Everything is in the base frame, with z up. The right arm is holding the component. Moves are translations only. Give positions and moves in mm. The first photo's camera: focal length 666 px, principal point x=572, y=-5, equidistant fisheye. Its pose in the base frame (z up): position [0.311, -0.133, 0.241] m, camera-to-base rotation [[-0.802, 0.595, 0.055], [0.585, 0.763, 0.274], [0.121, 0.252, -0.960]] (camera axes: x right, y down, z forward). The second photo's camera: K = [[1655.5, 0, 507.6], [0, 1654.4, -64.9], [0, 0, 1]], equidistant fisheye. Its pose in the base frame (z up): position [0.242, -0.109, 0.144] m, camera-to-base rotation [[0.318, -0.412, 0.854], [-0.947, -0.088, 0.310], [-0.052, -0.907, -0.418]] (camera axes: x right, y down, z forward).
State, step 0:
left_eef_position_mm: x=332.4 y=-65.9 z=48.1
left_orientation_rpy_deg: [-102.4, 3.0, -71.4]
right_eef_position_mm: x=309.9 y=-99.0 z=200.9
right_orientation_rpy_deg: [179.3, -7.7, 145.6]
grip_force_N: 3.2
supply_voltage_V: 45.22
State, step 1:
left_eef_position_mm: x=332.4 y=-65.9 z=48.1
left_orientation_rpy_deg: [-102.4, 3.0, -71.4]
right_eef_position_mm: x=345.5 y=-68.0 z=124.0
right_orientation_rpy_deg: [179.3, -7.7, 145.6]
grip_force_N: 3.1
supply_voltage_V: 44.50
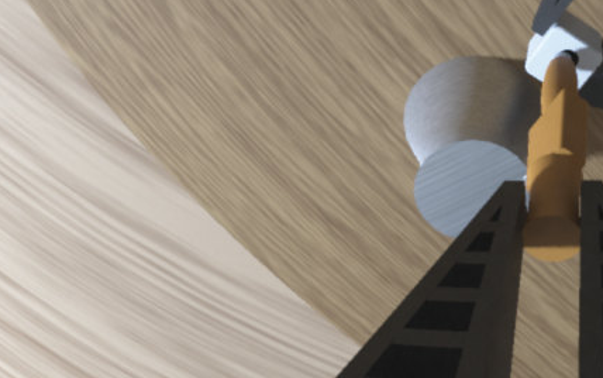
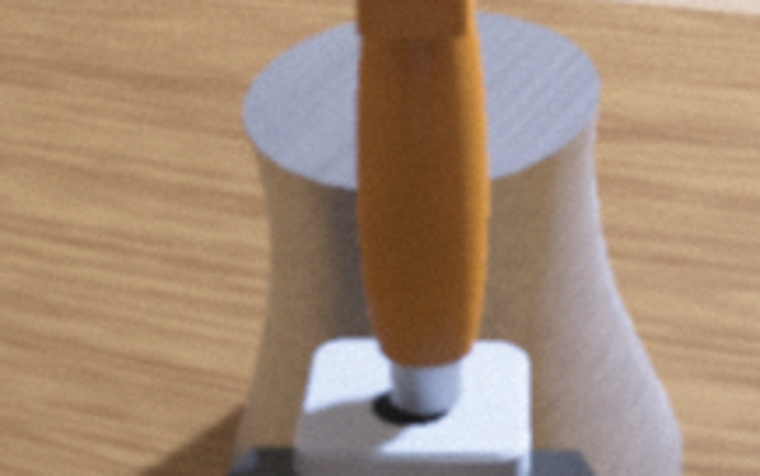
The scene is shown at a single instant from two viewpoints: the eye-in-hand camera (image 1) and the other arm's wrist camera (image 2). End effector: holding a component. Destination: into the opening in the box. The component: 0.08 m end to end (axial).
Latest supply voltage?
44.50 V

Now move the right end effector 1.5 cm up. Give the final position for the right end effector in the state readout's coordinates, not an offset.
x=345.5 y=-68.0 z=139.0

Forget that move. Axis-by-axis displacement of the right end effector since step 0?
x=35.6 y=31.0 z=-76.9

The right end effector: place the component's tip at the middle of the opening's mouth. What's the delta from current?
x=-1.7 y=0.7 z=0.1
